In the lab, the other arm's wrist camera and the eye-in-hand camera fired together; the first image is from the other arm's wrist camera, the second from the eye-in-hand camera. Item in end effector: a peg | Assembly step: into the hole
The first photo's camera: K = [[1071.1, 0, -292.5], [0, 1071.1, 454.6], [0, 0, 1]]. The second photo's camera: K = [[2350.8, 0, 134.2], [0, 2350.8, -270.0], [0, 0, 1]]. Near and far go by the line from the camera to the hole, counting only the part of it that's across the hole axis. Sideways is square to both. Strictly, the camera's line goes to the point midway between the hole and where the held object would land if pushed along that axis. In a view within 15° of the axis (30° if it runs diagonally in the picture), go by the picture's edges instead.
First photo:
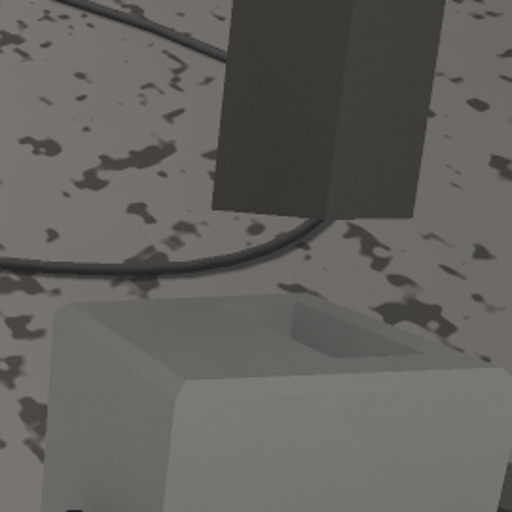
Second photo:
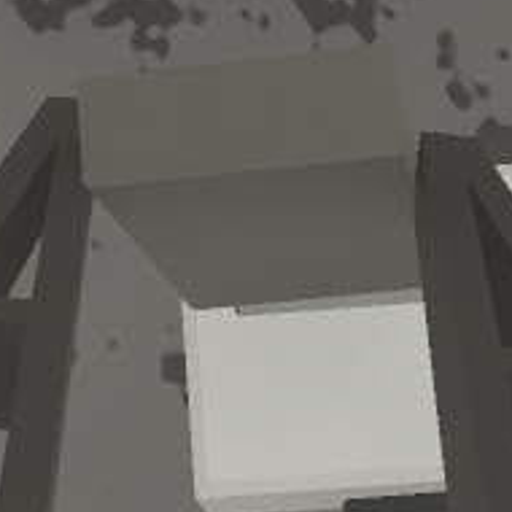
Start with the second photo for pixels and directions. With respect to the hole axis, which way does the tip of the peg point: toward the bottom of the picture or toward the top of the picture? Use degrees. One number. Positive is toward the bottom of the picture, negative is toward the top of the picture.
1.3
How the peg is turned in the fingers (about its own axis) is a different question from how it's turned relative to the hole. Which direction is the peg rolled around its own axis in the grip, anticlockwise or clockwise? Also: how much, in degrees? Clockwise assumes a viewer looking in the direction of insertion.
9.6° anticlockwise
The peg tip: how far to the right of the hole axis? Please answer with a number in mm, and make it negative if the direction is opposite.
-3.6
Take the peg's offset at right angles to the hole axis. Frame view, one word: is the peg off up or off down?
down
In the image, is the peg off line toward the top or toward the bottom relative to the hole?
Toward the bottom
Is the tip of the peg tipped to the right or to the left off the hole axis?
right
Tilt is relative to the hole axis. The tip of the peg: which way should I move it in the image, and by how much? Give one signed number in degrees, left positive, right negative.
5.0°
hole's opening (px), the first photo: (312, 326)
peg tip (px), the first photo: (301, 213)
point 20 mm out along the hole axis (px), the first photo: (347, 90)
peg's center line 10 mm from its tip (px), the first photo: (316, 96)
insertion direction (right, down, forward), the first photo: [0.05, 0.94, 0.34]
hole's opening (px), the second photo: (350, 264)
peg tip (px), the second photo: (308, 255)
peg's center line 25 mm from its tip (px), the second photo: (278, 195)
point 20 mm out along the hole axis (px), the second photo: (354, 225)
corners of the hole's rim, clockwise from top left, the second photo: (227, 230), (465, 211), (475, 298), (234, 316)
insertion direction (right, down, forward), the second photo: [0.07, 0.36, 0.93]
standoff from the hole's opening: 9.5 mm
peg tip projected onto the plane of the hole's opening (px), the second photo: (309, 271)
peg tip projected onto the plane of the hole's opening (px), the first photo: (286, 317)
